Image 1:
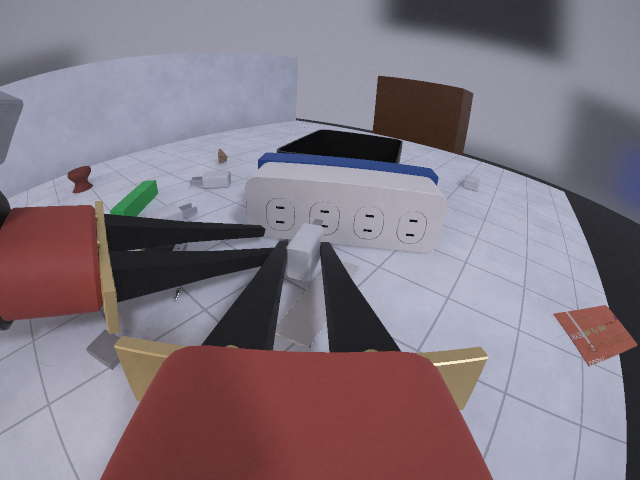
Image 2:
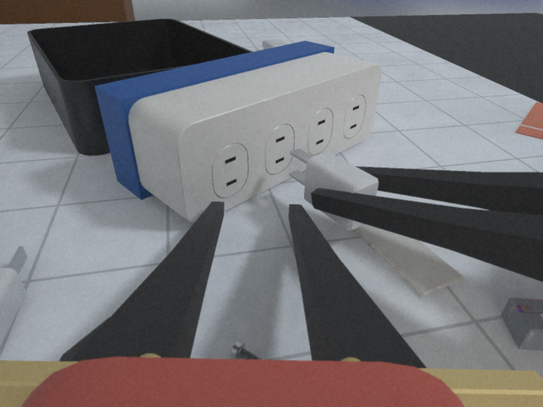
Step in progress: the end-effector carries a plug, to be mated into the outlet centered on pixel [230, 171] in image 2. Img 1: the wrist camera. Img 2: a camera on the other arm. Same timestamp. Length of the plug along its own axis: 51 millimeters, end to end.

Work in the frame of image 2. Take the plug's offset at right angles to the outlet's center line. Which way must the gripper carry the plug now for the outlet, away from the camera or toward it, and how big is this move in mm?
Toward the camera, 26 mm.

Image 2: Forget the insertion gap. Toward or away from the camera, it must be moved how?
Toward the camera

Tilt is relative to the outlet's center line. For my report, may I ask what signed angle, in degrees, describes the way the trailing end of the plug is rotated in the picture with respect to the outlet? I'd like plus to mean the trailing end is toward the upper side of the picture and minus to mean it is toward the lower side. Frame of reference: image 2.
-5°

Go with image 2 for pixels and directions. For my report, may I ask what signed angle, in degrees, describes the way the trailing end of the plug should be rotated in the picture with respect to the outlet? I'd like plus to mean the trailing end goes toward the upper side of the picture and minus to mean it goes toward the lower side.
+5°

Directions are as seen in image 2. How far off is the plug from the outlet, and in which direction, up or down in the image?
19 mm up

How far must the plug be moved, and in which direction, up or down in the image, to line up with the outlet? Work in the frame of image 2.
19 mm down

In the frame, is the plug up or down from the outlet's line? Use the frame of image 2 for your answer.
It's up from the line in the frame.

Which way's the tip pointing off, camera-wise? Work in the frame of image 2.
Away from the camera.

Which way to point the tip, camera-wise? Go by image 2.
Toward the camera.

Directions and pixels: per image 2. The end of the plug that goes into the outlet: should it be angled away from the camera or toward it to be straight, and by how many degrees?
Toward the camera, 7°
